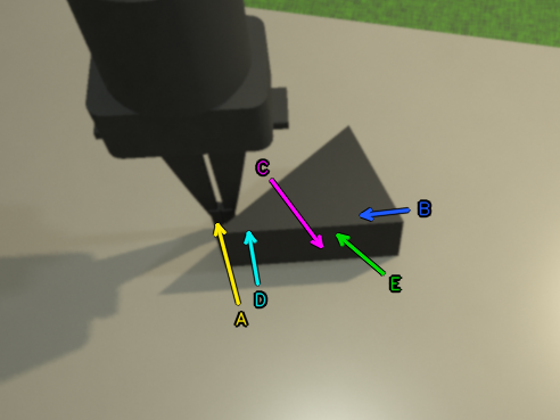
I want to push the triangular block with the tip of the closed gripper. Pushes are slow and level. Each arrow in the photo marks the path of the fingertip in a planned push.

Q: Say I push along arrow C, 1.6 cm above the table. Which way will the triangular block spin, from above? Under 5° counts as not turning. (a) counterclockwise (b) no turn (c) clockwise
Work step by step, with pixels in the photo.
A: The push goes from (271, 180) to (321, 246).
In the photo, it goes mostly down.
The center of mass is at (324, 210). Projected to the push's height, it's at (324, 215).
The push's line passes left of the center of mass.
Pushing down, left of the center of mass, turns it counterclockwise.
Answer: a
